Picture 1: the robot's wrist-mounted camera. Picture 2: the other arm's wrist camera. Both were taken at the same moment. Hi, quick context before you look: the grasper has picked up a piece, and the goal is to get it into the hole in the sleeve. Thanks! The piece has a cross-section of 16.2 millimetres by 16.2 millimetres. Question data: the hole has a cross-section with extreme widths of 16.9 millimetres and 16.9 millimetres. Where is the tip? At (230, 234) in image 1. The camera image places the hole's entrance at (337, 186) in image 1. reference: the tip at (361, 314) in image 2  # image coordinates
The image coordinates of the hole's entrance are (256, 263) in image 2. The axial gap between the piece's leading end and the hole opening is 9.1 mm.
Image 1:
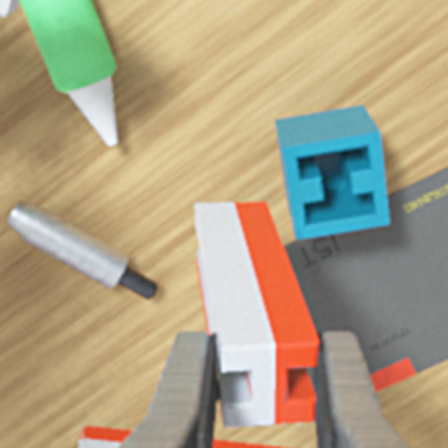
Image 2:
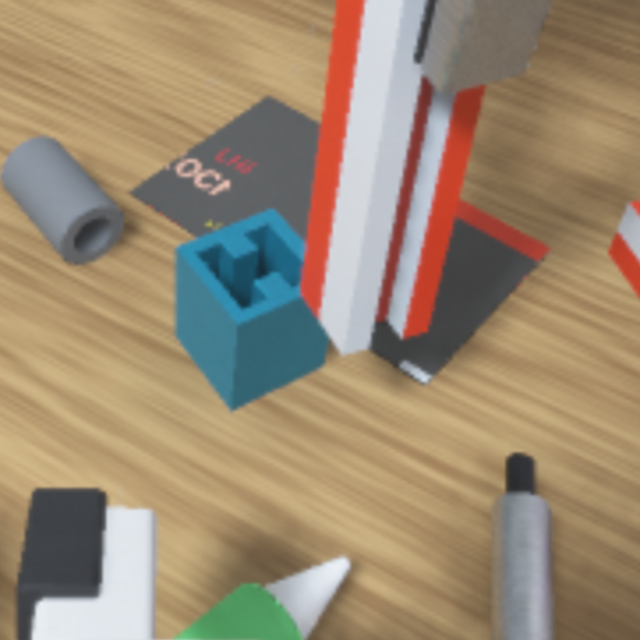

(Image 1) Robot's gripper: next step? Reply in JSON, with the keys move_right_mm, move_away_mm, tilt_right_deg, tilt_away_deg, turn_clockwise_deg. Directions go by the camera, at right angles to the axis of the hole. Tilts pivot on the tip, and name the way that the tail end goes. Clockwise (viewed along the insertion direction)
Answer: {"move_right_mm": 26.8, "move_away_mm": -2.0, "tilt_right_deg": -3, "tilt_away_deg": -3, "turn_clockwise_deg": -9}
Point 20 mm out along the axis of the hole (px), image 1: (348, 215)
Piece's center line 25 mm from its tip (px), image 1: (242, 280)
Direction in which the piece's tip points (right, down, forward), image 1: [-0.12, -0.48, 0.87]
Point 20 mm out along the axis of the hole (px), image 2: (263, 186)
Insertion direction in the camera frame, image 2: [-0.03, 0.72, 0.69]
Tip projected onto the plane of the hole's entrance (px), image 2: (355, 347)
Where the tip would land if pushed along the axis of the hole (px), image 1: (229, 221)
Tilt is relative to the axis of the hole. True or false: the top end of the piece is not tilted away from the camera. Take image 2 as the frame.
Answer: False
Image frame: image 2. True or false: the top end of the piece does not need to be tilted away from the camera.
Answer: True
